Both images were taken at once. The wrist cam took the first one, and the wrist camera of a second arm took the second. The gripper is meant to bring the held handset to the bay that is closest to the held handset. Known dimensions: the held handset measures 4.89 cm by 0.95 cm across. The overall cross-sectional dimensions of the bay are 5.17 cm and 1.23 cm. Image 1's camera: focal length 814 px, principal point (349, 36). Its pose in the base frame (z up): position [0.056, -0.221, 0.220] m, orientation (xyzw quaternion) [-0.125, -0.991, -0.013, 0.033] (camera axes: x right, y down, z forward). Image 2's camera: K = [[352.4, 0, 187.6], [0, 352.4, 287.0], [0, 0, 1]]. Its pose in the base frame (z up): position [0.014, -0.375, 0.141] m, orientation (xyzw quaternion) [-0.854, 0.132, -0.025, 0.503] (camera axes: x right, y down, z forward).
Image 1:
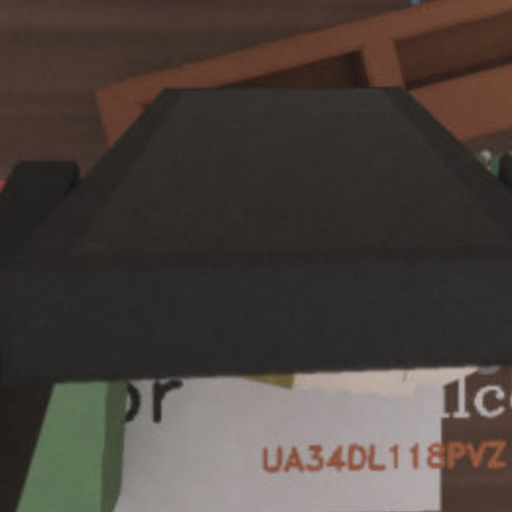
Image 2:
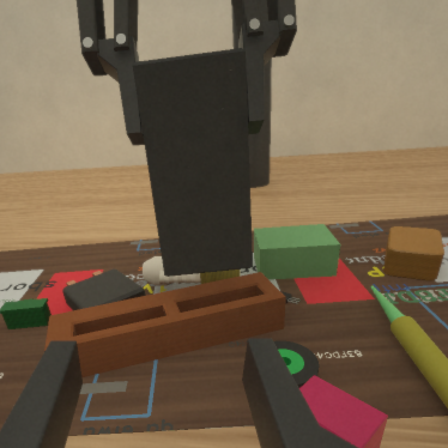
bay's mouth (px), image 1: (259, 103)
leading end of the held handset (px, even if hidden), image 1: (284, 108)
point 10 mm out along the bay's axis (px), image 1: (257, 107)
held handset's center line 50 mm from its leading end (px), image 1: (288, 169)
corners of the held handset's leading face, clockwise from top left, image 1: (172, 93), (394, 91), (394, 123), (172, 125)
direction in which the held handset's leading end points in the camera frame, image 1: [-0.09, -0.09, 0.99]
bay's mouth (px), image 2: (220, 296)
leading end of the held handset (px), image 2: (208, 270)
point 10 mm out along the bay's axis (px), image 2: (219, 282)
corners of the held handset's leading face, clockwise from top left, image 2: (168, 271), (248, 263), (250, 268), (167, 276)
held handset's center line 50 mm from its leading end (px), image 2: (199, 178)
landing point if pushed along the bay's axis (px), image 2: (210, 298)
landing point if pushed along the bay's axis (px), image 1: (285, 100)

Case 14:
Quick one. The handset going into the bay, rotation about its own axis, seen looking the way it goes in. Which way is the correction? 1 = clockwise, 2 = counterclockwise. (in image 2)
2

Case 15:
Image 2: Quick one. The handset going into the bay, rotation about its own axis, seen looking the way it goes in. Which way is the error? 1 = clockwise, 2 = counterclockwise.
1

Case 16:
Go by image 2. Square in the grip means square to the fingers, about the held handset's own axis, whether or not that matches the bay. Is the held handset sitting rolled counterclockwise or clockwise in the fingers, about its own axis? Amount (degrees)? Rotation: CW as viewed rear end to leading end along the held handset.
0 degrees

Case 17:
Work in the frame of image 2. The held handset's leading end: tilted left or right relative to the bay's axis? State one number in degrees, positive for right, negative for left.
+1

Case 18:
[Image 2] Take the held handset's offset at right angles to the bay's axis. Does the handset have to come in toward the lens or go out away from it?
out

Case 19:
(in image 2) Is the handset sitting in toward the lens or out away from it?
in

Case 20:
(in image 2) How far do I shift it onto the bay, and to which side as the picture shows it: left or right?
6.0 mm to the right

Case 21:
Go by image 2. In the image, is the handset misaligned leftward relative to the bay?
Yes

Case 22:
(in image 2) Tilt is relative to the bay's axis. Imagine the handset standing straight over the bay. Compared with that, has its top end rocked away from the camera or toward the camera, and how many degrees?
Away from the camera, 4 degrees.

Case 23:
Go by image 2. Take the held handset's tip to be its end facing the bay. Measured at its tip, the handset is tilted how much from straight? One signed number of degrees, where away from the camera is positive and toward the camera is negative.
-4°

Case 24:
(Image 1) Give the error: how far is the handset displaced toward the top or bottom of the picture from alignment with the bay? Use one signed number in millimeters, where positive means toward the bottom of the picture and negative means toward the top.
-0.7 mm

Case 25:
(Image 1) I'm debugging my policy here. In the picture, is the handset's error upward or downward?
Upward
